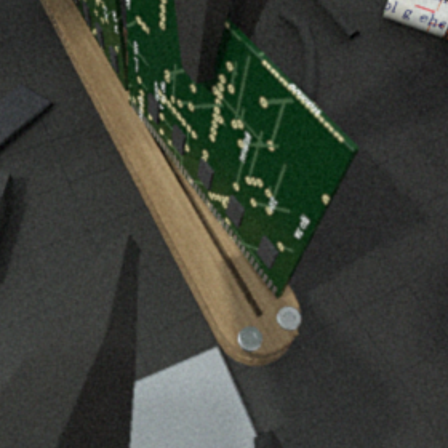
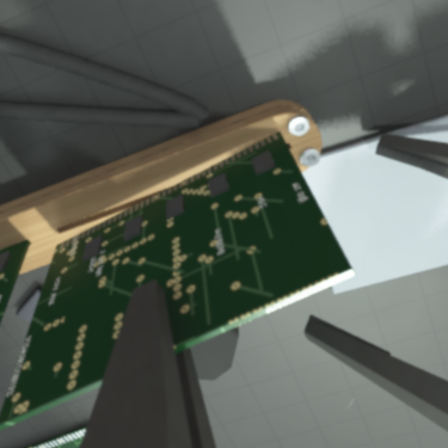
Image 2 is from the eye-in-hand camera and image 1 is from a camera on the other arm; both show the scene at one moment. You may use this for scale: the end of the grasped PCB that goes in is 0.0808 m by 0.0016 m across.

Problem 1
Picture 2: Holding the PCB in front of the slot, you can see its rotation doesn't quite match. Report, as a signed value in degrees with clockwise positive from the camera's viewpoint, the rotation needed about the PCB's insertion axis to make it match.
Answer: +7 degrees
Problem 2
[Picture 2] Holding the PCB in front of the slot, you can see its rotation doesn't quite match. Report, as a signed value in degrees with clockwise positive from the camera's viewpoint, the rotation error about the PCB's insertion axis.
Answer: -7 degrees
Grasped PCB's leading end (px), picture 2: (164, 192)
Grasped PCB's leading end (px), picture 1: (196, 189)
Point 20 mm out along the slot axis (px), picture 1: (193, 160)
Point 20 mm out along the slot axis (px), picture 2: (169, 229)
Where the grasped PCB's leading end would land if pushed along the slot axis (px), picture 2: (164, 186)
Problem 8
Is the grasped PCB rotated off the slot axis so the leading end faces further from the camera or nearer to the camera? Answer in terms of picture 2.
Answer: Further
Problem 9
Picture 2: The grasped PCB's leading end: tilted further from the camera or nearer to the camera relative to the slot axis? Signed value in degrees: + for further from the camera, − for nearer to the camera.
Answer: 4
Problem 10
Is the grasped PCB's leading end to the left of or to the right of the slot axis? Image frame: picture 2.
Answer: Left
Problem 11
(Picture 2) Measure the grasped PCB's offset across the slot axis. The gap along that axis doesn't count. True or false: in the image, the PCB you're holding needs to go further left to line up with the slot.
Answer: False
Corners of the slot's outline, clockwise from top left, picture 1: (139, 114), (144, 112), (260, 309), (254, 312)
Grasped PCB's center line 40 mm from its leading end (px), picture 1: (210, 97)
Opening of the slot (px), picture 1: (192, 199)
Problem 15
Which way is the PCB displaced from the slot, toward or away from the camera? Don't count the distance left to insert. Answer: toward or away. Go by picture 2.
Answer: toward
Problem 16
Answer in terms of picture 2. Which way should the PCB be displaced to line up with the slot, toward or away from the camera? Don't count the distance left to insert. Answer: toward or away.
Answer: away
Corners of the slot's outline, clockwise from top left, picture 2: (60, 227), (284, 144), (286, 149), (62, 232)
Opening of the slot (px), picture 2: (169, 190)
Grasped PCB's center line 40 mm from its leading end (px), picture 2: (163, 276)
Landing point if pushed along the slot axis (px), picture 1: (196, 195)
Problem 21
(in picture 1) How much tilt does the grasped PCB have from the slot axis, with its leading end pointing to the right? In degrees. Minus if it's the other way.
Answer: -4
